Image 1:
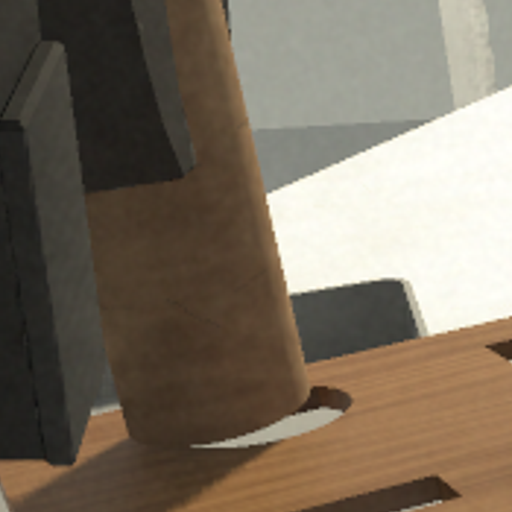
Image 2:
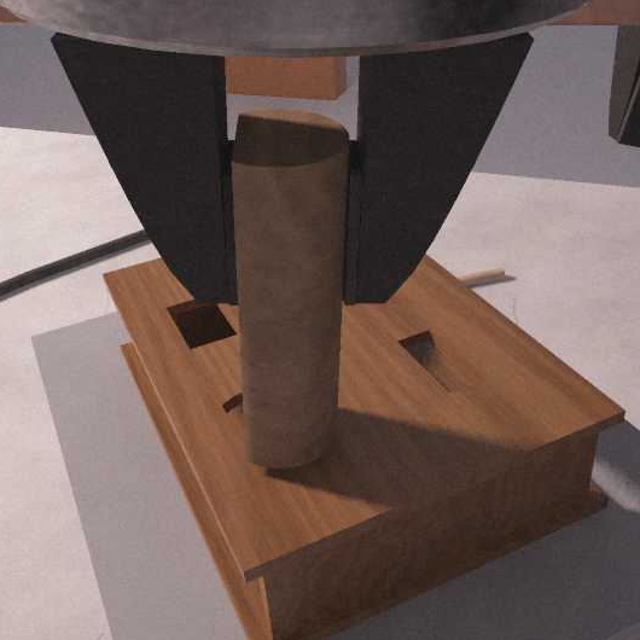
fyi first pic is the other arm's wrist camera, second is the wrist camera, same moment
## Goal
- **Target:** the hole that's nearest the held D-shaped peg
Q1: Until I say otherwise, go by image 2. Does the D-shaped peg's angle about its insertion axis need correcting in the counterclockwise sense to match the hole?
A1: Yes.

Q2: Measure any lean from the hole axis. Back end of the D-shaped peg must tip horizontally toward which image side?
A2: Left

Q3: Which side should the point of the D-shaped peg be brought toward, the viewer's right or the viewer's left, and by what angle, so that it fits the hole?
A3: The viewer's right, 4°

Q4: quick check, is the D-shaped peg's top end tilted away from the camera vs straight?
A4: no

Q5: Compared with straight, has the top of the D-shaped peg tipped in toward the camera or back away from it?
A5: It has tipped 2 degrees in toward the camera.

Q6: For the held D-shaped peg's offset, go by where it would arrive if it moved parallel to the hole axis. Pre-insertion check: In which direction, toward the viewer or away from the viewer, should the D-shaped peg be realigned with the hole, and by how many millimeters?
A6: Away from the viewer, 4.0 mm

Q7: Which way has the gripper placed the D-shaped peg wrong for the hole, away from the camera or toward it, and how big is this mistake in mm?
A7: Toward the camera, 4.0 mm.

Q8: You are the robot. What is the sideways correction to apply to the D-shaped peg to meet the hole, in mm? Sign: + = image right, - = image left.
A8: -2.2 mm
